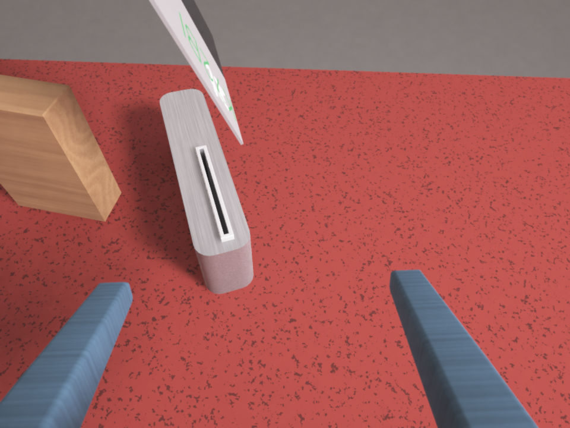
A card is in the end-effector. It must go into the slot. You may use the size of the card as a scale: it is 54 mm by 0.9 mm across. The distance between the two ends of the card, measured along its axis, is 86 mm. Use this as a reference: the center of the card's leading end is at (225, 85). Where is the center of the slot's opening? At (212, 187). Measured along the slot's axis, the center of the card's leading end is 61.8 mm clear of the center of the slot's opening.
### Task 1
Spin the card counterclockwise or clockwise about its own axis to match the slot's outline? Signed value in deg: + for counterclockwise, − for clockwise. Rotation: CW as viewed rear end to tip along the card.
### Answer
4

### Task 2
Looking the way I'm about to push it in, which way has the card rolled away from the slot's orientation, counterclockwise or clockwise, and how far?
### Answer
Clockwise, 4°.

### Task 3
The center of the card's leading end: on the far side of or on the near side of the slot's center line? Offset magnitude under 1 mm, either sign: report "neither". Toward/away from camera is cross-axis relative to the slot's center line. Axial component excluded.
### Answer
Near side

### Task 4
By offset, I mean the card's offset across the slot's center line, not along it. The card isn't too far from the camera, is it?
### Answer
No, it isn't.

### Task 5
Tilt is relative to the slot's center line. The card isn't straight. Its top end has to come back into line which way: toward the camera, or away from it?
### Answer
away

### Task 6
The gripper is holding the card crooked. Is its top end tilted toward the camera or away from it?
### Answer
toward

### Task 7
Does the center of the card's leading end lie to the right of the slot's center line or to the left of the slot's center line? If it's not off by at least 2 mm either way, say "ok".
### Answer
Right

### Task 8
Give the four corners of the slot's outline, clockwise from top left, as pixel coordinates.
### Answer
(198, 148), (203, 148), (228, 232), (223, 233)

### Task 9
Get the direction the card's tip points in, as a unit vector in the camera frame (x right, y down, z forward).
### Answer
[0.25, 0.40, 0.88]

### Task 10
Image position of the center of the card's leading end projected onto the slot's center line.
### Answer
(191, 77)

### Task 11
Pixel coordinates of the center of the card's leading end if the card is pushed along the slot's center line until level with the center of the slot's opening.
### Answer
(238, 195)

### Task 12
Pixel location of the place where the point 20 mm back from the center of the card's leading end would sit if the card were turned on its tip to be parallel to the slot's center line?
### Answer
(219, 31)
